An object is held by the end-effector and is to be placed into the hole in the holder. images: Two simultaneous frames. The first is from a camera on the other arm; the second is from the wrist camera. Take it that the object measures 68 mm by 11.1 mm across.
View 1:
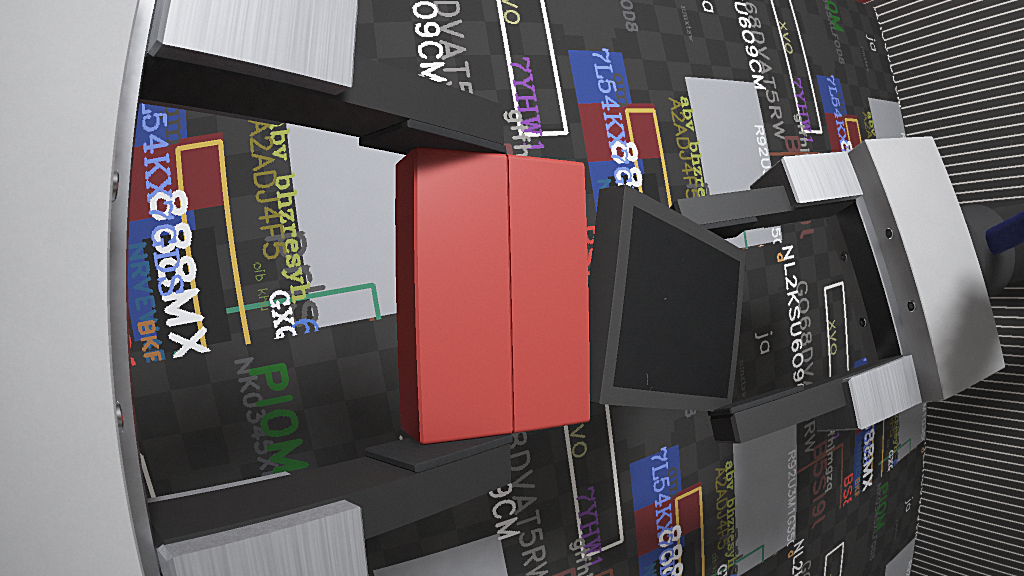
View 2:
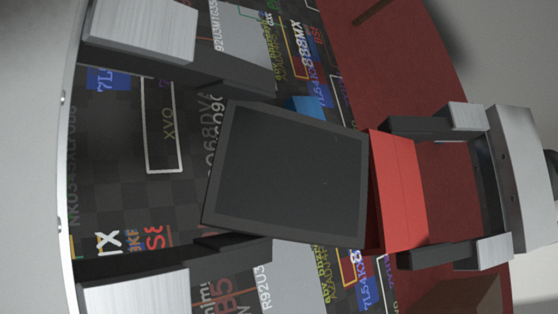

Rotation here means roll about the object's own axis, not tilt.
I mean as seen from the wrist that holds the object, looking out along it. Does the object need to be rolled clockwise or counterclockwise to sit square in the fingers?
clockwise
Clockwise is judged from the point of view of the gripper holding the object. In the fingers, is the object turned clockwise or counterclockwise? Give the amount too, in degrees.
17° counterclockwise
